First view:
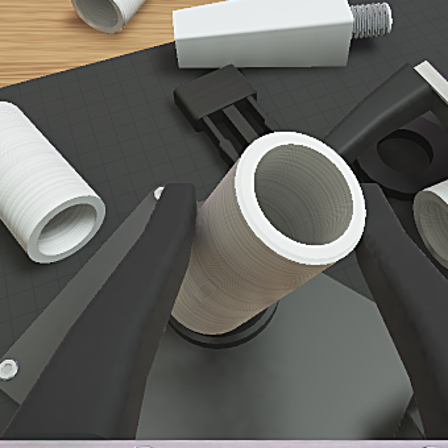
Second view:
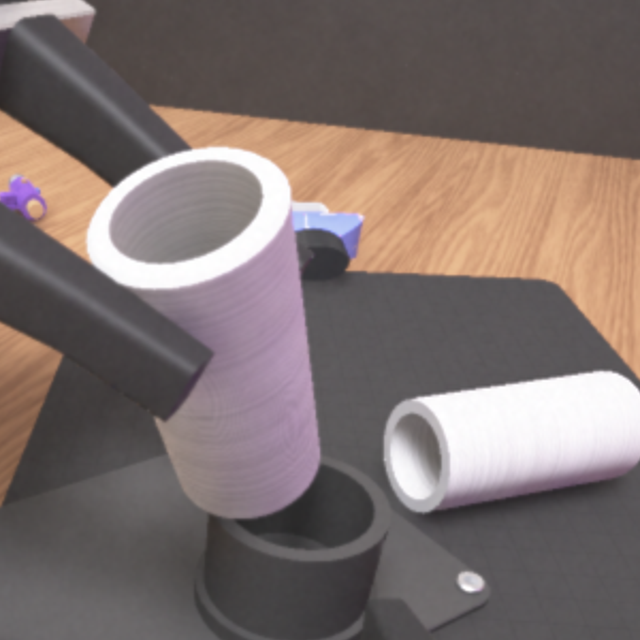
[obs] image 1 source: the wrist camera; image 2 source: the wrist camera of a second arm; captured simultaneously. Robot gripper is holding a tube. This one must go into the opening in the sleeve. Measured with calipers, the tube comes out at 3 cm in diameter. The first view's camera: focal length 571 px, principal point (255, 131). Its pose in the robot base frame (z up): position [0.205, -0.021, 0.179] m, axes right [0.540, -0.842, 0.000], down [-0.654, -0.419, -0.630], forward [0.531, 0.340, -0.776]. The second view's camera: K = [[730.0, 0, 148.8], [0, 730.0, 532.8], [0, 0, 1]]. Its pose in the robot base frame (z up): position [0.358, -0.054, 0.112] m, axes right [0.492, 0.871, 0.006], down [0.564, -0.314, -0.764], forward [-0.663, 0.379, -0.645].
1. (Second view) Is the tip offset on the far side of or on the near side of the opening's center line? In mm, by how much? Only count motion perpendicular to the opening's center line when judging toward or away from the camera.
4 mm to the far side
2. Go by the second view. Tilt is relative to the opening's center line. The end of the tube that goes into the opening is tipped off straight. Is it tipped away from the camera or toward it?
away
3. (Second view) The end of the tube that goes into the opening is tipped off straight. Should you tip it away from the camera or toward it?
toward
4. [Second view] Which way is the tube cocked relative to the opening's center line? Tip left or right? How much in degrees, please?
11.5° right
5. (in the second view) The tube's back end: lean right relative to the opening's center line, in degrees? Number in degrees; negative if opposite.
-11.5
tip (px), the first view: (209, 280)
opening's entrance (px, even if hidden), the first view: (215, 250)
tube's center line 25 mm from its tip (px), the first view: (242, 250)
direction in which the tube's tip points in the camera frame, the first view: [-0.39, 0.50, 0.77]
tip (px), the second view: (247, 458)
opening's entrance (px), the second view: (298, 501)
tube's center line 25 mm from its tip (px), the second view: (226, 376)
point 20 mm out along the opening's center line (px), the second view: (313, 418)
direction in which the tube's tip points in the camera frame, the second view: [0.26, 0.51, 0.82]
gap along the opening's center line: 6 mm
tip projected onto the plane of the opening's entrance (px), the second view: (244, 481)
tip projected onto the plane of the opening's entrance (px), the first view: (211, 289)
